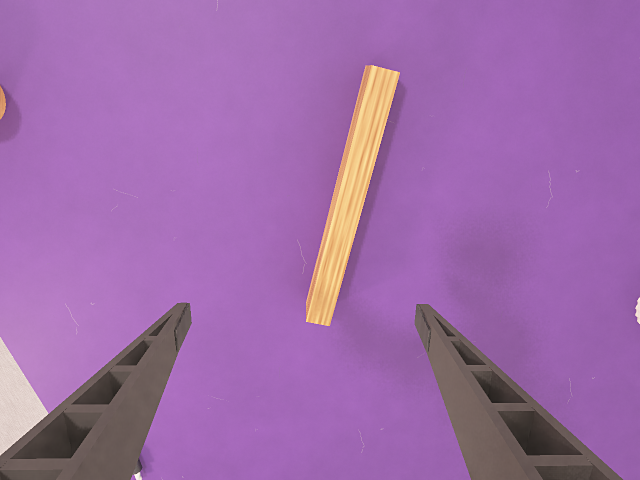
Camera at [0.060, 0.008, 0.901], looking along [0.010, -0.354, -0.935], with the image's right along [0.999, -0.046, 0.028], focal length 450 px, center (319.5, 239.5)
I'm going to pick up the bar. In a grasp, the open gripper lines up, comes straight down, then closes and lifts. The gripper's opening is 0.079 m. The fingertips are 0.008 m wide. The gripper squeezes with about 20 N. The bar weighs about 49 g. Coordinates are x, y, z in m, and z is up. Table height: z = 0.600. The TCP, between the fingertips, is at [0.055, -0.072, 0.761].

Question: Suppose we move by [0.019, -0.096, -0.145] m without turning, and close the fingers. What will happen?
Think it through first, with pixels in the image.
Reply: Open fingertips: [284, 326] and [392, 327]
Their height above the table: 0.017 m
Way in: clear.
Between the pads: nothing. They close 0.004 m to the side of it.
Answer: The fingers miss it, and close on air.
